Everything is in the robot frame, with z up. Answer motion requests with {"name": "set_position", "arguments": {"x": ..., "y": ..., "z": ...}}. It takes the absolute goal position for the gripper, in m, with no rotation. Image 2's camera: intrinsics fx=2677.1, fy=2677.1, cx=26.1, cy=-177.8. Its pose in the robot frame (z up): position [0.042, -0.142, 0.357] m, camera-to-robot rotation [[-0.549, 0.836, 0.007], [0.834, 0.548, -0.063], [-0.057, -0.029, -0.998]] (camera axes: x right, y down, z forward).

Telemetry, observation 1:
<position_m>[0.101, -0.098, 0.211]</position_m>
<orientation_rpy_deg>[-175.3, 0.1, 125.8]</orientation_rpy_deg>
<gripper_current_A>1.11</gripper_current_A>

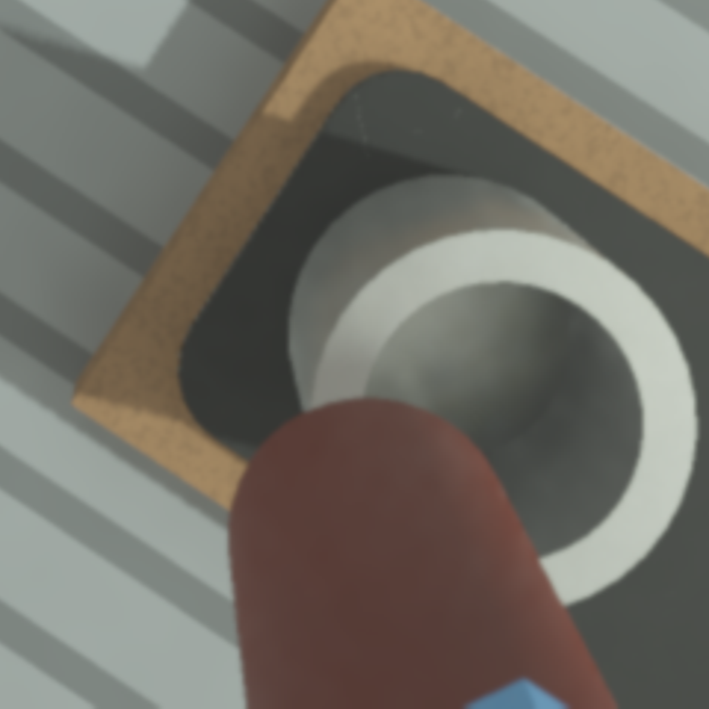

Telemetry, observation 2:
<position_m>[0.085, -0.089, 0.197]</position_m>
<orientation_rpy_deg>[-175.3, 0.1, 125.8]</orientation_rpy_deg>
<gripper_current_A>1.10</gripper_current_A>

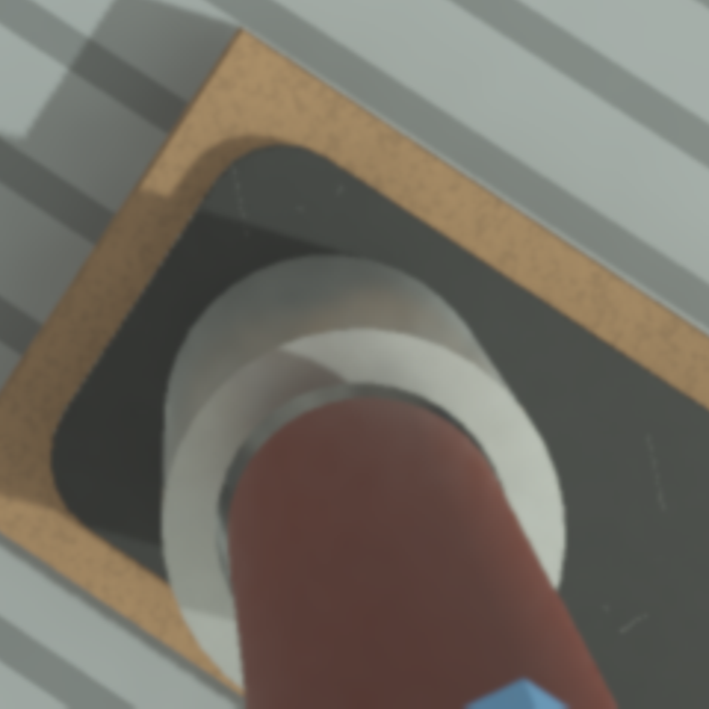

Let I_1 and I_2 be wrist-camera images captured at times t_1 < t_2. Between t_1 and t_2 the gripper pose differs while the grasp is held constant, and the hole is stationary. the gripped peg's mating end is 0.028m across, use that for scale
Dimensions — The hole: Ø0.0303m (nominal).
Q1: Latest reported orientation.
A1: [-175.3, 0.1, 125.8]
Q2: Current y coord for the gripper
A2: -0.089 m
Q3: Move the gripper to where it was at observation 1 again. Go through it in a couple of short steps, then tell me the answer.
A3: Now at [0.085, -0.089, 0.197]
Move by [0.016, -0.009, 0.014]
x: 0.085 + 0.016 = 0.101
y: -0.089 - 0.009 = -0.098
z: 0.197 + 0.014 = 0.211
Answer: {"name": "set_position", "arguments": {"x": 0.101, "y": -0.098, "z": 0.211}}
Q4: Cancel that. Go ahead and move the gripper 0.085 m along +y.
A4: {"name": "set_position", "arguments": {"x": 0.085, "y": -0.004, "z": 0.197}}
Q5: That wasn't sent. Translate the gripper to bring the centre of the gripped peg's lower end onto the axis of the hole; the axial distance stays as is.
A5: {"name": "set_position", "arguments": {"x": 0.086, "y": -0.088, "z": 0.197}}
